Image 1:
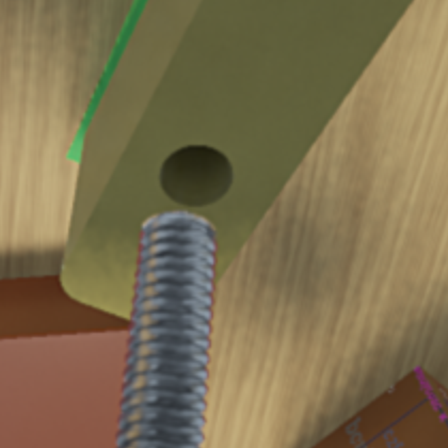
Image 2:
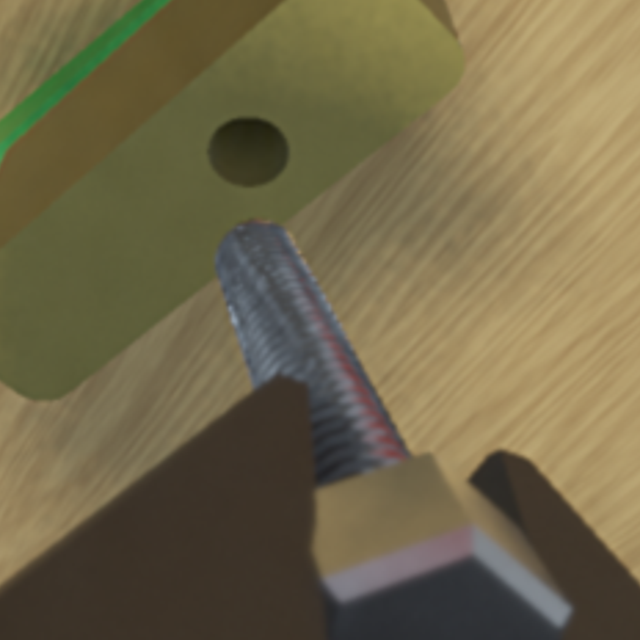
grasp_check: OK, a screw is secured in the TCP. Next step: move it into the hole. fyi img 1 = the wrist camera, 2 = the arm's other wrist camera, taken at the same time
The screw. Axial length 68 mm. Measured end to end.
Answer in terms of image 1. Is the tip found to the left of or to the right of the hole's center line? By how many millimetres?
2.4 mm left
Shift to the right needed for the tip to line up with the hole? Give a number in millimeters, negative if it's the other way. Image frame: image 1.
2.4
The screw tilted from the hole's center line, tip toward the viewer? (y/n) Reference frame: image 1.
yes
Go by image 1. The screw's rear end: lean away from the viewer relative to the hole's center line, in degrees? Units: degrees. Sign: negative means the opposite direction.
17.5
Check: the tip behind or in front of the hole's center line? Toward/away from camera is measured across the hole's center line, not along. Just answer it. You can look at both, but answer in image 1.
in front
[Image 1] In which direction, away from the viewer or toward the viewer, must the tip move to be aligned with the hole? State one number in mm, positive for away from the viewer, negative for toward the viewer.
3.1
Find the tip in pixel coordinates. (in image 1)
(179,232)
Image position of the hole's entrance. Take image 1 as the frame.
(196,176)
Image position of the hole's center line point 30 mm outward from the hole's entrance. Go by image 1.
(200,315)
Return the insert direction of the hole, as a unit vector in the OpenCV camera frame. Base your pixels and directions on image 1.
[0.08, -0.65, 0.75]
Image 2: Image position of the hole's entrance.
(248,152)
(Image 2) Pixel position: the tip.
(255,257)
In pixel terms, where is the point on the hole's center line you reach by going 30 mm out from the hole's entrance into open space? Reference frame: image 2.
(240,297)
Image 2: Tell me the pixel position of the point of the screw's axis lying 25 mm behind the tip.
(295,350)
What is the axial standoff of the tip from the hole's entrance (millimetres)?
17.7
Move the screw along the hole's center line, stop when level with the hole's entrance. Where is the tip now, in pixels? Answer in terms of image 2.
(258,177)
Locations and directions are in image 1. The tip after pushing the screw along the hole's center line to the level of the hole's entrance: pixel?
(179,158)
